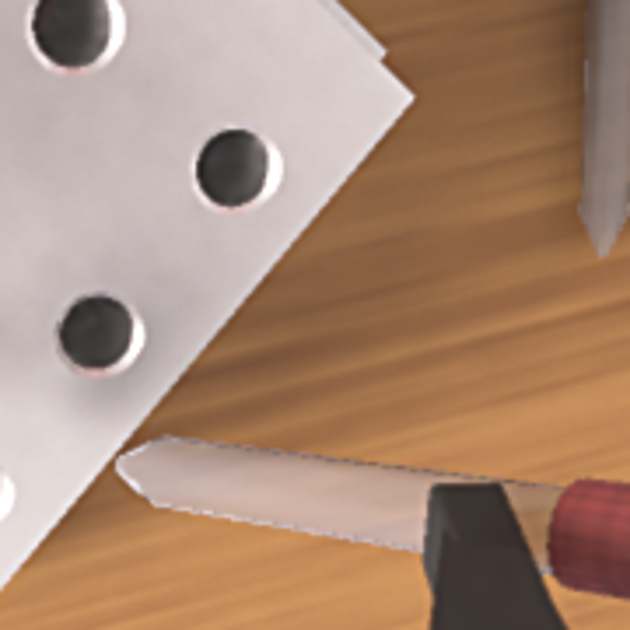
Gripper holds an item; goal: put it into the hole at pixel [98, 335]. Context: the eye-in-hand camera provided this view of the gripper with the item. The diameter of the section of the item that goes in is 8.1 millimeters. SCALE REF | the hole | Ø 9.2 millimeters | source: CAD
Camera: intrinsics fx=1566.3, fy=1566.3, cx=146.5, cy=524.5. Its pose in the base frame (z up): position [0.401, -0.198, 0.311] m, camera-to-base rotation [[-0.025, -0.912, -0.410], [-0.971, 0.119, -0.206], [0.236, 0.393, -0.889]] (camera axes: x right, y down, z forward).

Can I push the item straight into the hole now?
Not yet. Swing the item's tail end 29° left and 10° toward the bottom of the picture, pivoting on its leading end. Shift the item 0.9 mm left and 13.7 mm toward the top of the picture. Then slide it straight in.

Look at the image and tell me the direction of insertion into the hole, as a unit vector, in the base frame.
[0.00, 0.00, -1.00]

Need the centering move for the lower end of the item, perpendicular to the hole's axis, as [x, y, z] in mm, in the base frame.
[13.8, 0.6, 0.0]

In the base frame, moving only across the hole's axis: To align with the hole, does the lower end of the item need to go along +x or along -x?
+x
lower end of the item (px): (121, 464)
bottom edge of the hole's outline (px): (99, 371)
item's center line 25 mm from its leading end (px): (276, 488)
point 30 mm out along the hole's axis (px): (160, 418)
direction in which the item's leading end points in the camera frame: [-0.68, -0.13, 0.73]
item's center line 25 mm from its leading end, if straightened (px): (174, 550)
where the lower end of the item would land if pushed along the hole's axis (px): (107, 442)
